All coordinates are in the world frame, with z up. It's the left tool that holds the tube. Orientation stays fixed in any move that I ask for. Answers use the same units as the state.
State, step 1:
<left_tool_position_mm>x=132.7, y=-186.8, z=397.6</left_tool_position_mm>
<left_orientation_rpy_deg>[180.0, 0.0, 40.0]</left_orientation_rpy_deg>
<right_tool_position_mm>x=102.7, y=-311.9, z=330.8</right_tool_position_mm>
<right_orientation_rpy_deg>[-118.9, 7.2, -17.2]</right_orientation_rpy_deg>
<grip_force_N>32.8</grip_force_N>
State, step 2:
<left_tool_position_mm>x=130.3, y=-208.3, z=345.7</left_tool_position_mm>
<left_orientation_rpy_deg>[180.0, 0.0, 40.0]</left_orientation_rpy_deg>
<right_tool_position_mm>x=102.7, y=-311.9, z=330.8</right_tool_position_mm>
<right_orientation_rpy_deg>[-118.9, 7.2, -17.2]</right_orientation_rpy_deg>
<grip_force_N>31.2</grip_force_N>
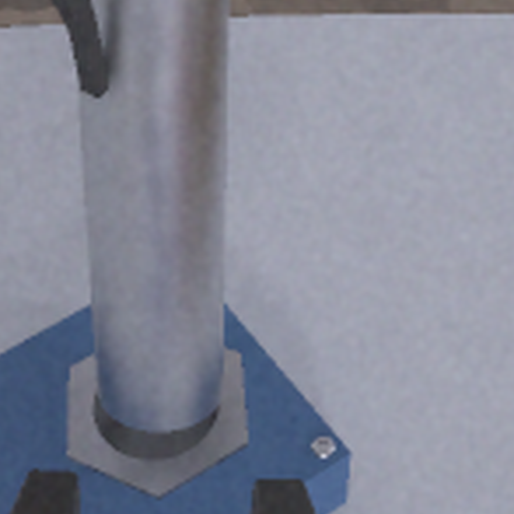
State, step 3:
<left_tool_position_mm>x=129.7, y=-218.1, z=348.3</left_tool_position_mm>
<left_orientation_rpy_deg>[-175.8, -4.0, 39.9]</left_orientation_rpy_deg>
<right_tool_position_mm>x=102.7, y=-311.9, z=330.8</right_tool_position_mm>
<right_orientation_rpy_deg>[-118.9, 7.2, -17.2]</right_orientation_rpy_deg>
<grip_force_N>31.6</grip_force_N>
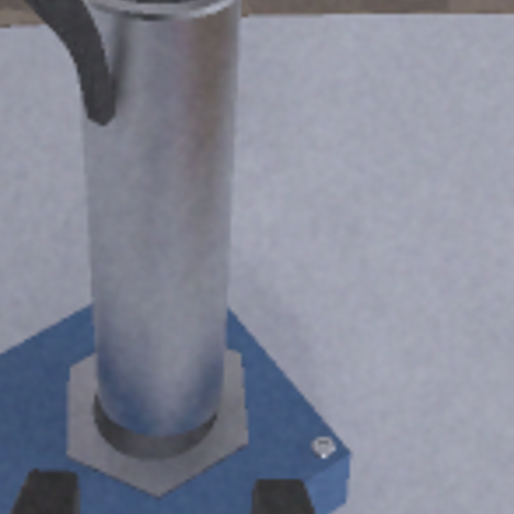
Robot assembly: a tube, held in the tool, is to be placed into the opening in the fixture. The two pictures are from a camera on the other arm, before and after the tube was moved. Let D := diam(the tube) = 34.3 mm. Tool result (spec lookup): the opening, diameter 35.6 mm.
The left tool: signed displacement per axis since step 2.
x=-0.6, y=-9.8, z=2.6
